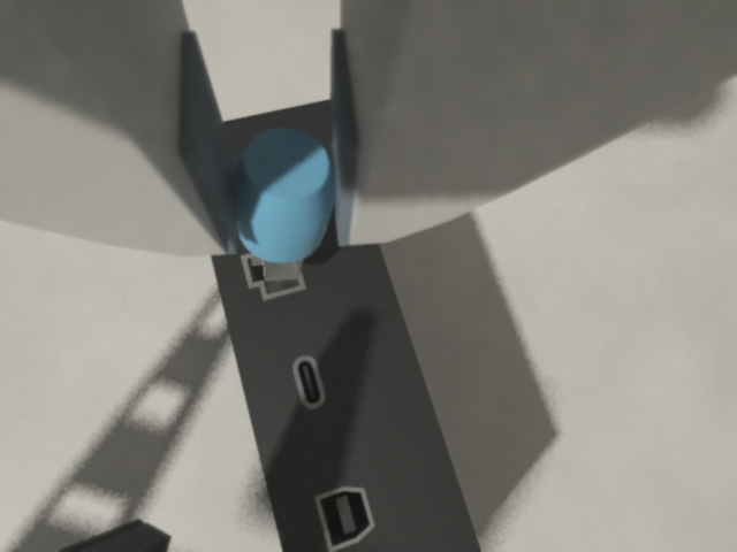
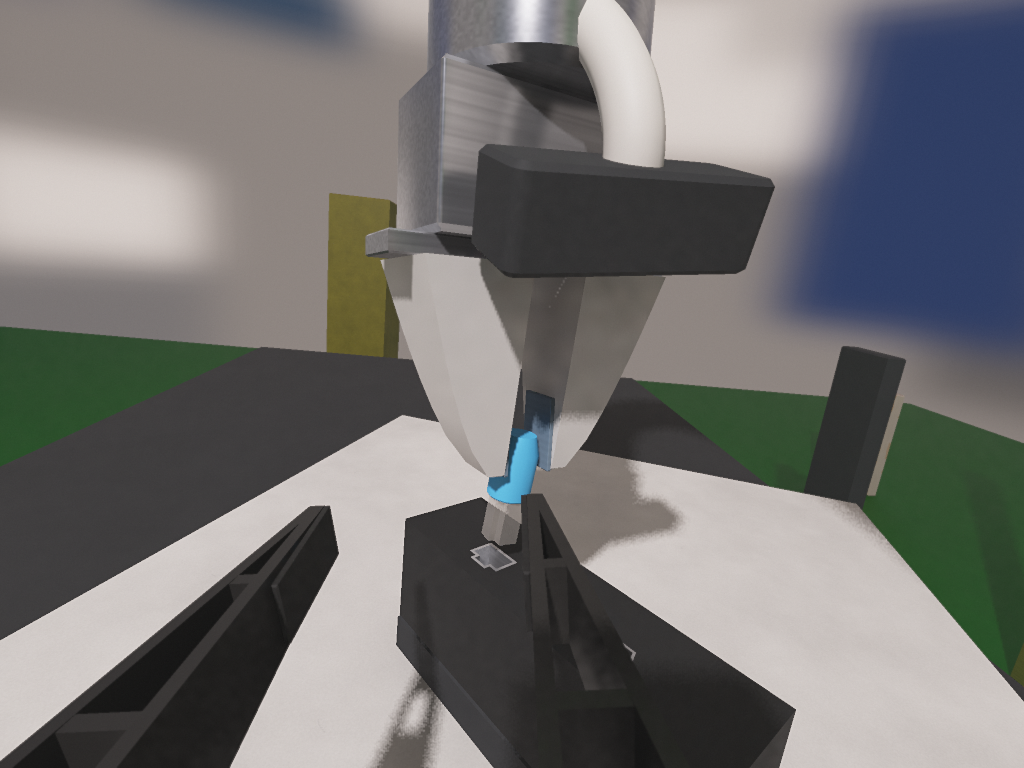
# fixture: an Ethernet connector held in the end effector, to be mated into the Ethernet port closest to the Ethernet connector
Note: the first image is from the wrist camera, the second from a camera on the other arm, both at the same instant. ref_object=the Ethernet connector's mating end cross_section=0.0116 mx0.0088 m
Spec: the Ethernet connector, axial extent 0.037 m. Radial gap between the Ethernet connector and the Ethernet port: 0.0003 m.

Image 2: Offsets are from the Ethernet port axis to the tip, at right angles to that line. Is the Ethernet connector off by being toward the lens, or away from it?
Away from the lens, 1 mm.
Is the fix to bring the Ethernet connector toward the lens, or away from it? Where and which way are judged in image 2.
Toward the lens, 1 mm.
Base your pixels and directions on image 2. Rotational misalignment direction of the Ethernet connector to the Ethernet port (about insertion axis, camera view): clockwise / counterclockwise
clockwise
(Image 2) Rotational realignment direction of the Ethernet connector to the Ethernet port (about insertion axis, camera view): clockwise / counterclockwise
counterclockwise
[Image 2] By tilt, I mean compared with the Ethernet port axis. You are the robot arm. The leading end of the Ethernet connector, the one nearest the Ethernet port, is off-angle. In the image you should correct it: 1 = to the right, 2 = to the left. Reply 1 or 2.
1
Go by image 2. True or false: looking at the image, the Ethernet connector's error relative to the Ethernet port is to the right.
True
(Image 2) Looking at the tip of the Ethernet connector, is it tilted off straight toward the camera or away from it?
Toward
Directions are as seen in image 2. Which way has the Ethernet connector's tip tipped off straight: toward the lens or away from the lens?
Toward the lens, by 3°.
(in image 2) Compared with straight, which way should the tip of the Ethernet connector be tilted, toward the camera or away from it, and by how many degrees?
Away from the camera, 3°
